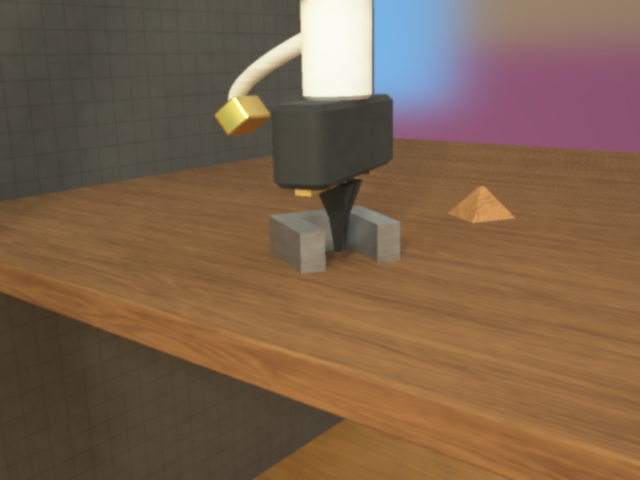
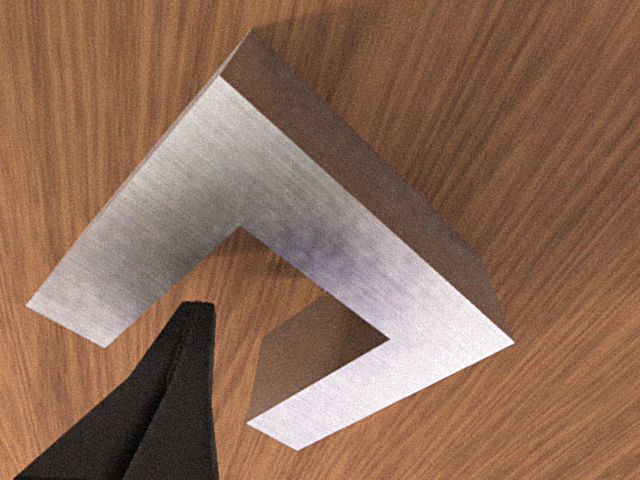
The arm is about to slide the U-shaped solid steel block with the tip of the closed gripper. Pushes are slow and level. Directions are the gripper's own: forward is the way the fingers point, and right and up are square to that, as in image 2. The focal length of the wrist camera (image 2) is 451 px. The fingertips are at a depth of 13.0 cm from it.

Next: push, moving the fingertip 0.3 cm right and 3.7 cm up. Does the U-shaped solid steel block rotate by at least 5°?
Yes

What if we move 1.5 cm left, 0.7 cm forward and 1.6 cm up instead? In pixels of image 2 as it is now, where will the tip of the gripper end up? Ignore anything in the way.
(145, 247)

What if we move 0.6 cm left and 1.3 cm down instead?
(185, 336)
